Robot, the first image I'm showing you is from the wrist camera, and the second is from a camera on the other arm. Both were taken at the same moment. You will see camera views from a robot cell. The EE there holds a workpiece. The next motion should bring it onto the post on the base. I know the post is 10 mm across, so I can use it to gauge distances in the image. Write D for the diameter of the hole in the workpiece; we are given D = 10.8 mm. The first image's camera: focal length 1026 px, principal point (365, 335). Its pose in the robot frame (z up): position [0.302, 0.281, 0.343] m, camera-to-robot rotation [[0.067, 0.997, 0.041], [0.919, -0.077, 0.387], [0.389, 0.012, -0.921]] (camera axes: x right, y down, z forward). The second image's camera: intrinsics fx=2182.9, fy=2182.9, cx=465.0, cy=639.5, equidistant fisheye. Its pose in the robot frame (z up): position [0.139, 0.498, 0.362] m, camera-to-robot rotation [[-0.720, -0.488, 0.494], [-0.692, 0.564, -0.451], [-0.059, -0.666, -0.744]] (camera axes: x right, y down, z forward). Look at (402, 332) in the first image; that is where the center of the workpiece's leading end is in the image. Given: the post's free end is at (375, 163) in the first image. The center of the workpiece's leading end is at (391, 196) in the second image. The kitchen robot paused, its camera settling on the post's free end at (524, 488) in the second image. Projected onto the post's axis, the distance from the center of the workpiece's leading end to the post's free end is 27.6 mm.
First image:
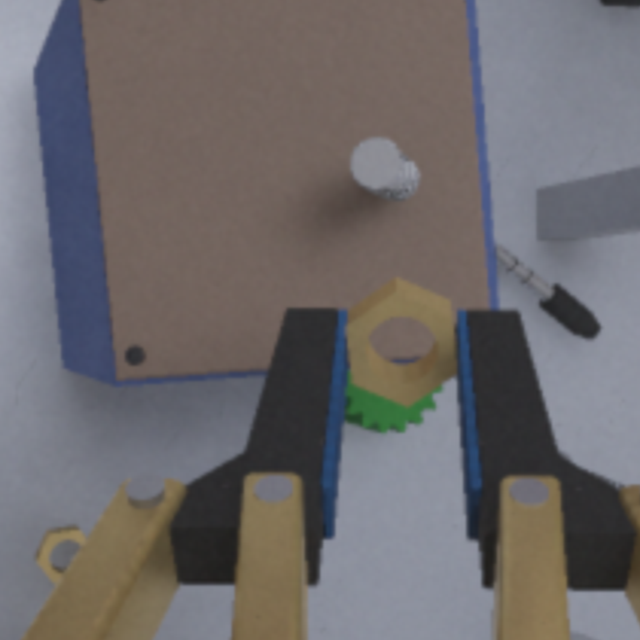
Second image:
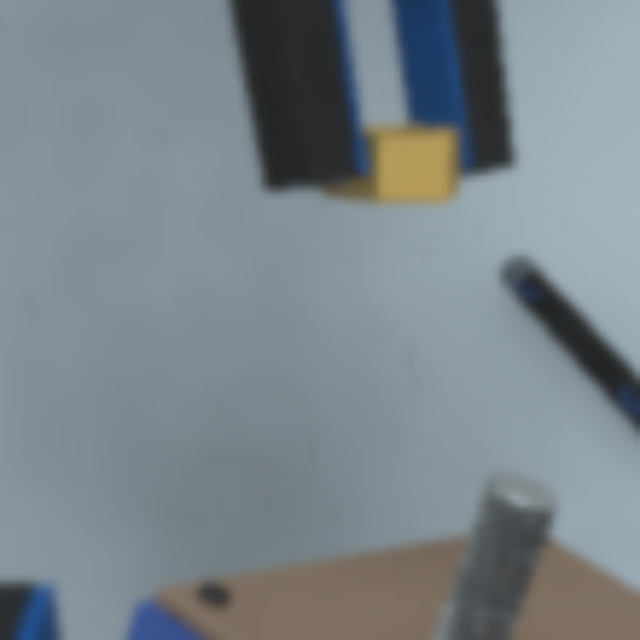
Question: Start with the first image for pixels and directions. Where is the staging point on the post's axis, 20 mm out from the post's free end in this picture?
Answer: (359, 151)

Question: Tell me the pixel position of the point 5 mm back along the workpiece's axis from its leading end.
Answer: (401, 342)

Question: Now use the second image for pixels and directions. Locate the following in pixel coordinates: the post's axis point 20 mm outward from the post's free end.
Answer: (575, 343)

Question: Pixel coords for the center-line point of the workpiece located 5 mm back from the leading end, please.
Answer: (392, 157)

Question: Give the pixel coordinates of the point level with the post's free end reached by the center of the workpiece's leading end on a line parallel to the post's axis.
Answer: (329, 391)

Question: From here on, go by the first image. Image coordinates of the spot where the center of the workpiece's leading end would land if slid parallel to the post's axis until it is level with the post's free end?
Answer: (418, 323)

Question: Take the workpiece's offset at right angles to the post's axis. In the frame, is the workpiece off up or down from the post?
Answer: down

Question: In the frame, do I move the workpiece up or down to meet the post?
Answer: up

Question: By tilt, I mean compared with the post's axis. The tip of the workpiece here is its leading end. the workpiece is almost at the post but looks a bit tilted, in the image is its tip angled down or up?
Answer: its tip is angled up.

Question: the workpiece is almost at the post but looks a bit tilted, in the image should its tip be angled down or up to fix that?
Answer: its tip should be angled down.
